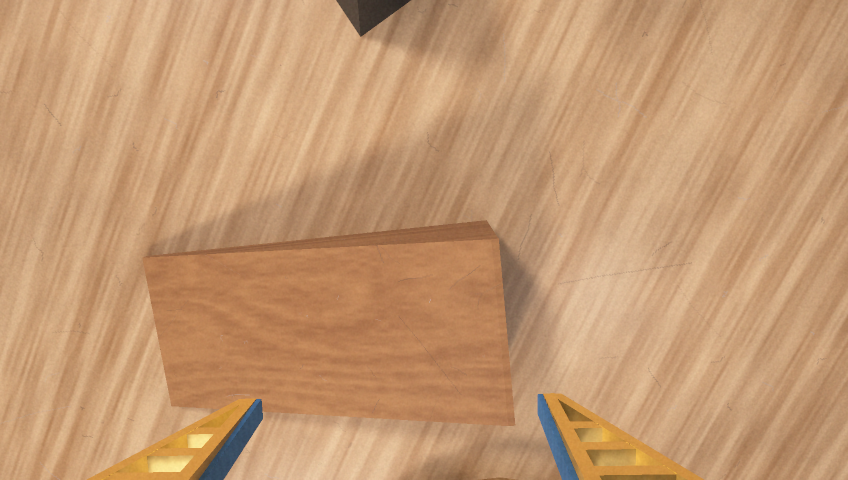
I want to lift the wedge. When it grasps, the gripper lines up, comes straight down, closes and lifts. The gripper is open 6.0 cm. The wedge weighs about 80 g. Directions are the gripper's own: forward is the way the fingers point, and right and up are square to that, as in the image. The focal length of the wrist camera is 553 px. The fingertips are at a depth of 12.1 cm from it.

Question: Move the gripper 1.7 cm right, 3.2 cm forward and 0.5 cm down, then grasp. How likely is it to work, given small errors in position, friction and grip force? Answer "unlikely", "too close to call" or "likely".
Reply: unlikely

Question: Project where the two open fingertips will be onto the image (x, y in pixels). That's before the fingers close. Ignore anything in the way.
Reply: (362, 368) and (579, 364)
